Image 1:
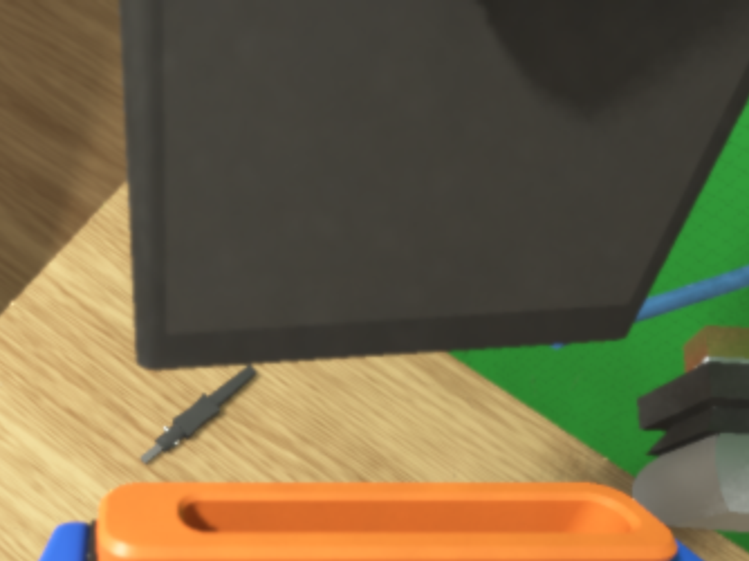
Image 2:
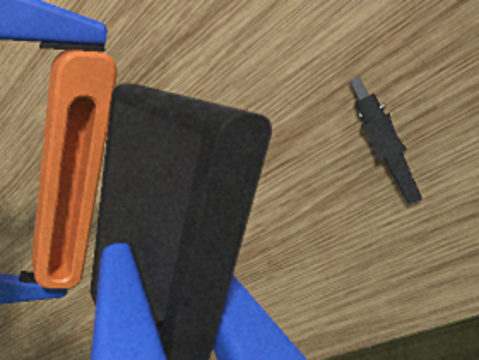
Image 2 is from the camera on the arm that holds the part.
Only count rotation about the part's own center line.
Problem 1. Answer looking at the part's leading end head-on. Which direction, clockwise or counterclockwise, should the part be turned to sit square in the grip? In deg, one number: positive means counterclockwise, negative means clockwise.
0.0
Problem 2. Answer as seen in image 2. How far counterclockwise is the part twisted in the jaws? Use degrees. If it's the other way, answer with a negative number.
0.0
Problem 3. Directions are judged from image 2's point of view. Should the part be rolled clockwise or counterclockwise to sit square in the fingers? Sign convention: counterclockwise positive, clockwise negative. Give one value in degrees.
0.0
